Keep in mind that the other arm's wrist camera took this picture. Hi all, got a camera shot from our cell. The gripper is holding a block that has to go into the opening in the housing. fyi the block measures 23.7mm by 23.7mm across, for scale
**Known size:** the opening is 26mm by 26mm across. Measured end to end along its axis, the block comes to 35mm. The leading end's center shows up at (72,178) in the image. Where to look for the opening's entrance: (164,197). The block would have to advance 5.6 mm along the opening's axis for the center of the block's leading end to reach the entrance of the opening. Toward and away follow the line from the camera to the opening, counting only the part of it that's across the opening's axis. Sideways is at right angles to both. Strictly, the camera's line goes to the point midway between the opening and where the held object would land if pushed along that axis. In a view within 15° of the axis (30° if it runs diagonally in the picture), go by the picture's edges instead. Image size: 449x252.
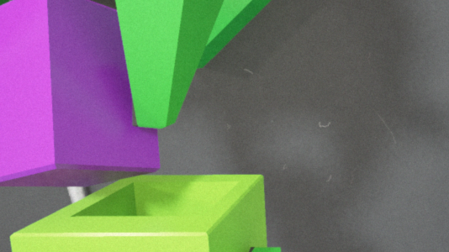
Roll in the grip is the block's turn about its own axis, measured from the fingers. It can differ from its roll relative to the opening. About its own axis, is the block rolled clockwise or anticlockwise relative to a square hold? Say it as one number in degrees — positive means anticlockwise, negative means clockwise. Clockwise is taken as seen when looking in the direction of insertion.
-25.3
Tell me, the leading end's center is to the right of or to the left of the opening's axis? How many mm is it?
Left, 16.8 mm
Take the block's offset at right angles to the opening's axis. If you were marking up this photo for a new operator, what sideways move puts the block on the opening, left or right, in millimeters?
Right, 16.8 mm
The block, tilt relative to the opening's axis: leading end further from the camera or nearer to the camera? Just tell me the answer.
Nearer
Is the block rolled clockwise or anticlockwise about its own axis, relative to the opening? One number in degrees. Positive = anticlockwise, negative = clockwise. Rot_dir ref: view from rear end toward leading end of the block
-22.2
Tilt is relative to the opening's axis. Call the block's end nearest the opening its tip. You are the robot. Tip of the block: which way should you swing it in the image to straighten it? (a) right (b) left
a
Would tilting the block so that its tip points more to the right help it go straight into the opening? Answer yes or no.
yes
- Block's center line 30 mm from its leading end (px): (65,41)
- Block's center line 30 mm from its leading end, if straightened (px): (53,30)
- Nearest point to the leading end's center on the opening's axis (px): (161,172)
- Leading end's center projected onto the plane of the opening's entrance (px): (76,204)
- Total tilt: 20.3°
